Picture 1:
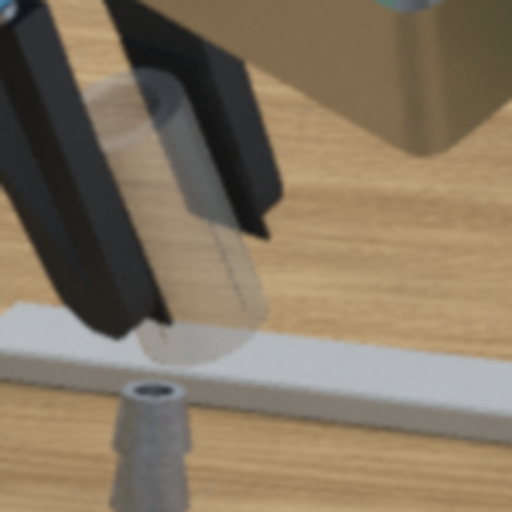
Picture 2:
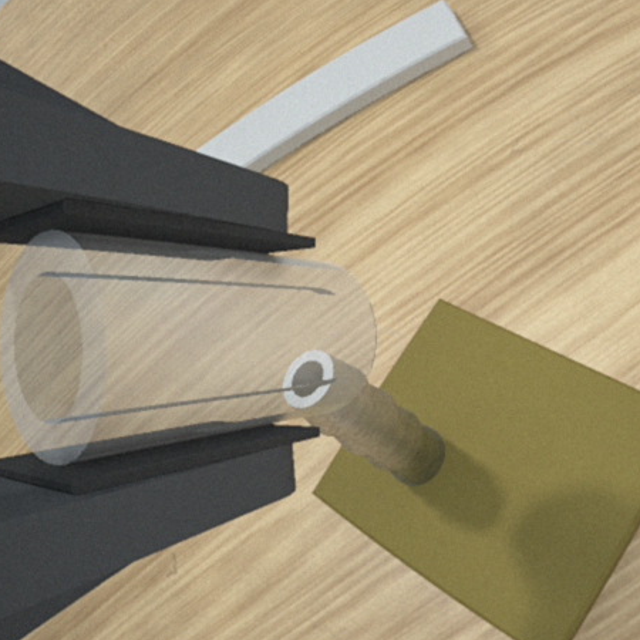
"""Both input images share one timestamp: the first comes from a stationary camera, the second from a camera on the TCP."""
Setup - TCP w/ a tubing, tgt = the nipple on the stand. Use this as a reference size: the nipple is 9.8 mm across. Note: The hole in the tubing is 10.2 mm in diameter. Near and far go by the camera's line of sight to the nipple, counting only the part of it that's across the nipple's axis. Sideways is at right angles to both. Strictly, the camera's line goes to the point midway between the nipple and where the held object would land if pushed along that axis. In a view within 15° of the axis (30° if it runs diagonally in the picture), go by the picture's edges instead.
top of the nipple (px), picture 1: (153, 390)
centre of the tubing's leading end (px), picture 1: (205, 324)
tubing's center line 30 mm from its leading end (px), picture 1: (124, 125)
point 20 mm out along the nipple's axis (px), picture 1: (159, 228)
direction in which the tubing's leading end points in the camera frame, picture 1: [0.27, 0.83, 0.49]
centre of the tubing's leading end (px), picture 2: (315, 337)
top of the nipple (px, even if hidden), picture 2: (307, 378)
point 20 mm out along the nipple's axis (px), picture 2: (199, 296)
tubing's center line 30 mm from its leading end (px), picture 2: (69, 346)
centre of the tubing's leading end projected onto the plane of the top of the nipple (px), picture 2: (364, 377)
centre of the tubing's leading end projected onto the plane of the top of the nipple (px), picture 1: (202, 408)
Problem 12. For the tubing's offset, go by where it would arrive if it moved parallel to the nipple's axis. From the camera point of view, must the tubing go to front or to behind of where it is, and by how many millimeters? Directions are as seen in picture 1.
To behind, 6.3 mm
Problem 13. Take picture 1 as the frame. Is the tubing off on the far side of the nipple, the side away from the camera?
No
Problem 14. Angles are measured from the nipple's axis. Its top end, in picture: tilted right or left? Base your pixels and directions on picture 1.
left
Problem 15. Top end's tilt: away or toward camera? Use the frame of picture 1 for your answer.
toward
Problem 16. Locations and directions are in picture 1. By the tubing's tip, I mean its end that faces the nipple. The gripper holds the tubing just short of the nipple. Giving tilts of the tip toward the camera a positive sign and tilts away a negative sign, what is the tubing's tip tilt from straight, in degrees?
-20°
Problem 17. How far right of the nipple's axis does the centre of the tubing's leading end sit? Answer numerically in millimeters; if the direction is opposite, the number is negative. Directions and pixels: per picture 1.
+5.8
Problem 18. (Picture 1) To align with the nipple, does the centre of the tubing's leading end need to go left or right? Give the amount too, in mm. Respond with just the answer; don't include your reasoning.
left, 5.8 mm
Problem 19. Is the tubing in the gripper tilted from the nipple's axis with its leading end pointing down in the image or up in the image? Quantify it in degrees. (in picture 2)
up, 24 deg
